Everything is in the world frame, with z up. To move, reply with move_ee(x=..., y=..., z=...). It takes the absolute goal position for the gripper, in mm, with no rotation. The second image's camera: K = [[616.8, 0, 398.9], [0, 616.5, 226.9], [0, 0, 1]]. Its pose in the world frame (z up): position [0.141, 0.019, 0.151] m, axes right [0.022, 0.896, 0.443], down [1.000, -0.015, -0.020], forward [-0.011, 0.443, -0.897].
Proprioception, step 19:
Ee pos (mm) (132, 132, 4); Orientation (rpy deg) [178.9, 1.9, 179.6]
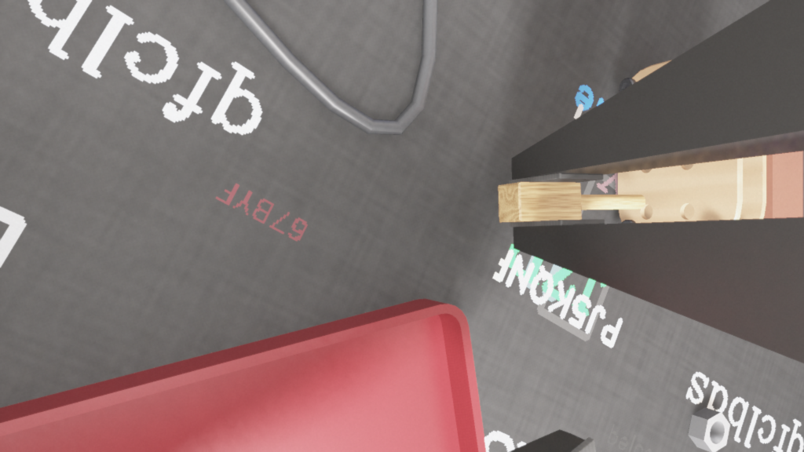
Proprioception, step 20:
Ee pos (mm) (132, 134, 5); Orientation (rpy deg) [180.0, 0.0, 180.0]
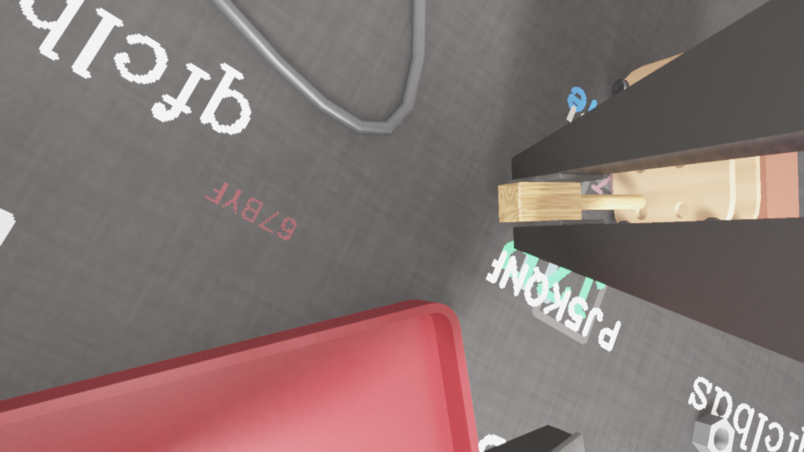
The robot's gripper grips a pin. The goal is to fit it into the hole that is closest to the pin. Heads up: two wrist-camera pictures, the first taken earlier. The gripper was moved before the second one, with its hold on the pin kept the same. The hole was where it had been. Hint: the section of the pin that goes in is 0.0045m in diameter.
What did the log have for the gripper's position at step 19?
(132, 132, 4)
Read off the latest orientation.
[180.0, 0.0, 180.0]
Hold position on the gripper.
move_ee(x=132, y=134, z=5)
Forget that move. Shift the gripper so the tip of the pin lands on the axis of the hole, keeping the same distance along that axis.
move_ee(x=135, y=134, z=3)
